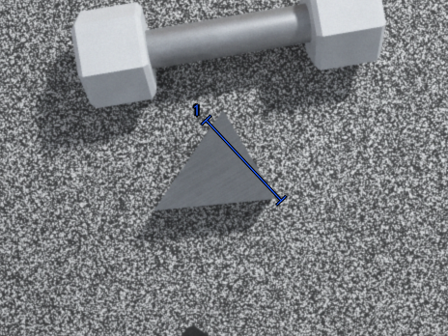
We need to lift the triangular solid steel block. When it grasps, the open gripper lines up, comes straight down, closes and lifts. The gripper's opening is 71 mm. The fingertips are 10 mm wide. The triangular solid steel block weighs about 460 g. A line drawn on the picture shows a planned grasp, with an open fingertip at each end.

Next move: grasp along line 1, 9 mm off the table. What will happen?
It's held firmly, and lifts cleanly.
